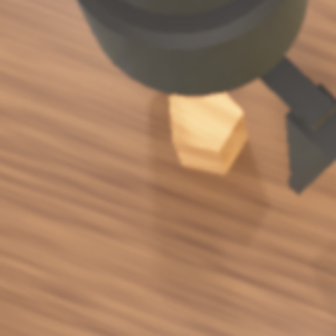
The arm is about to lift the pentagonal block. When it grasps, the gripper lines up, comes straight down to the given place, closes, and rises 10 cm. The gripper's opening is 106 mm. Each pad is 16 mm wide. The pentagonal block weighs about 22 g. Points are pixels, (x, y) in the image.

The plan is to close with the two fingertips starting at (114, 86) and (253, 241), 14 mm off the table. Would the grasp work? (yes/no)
no
